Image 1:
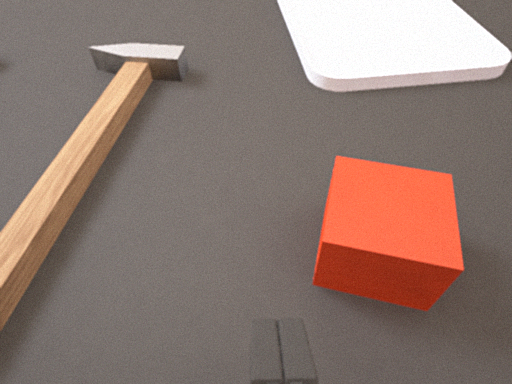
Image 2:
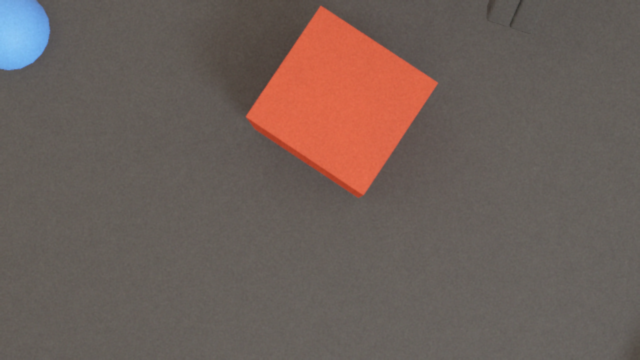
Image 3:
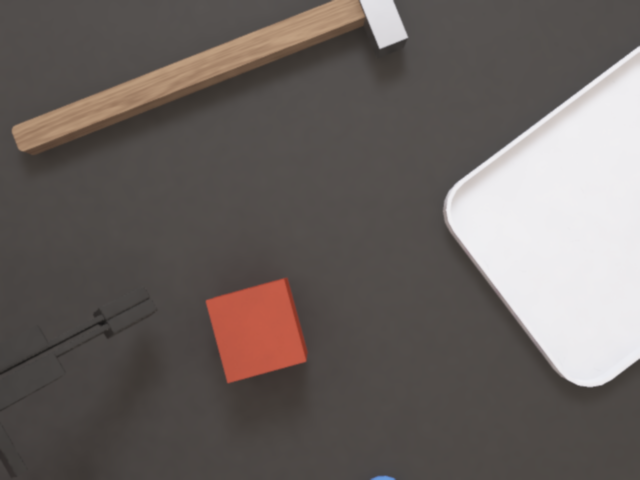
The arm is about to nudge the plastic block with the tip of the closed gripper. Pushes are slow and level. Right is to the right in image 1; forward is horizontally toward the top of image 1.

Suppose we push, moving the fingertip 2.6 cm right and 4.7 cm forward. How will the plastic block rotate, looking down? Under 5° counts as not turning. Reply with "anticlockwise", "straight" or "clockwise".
clockwise
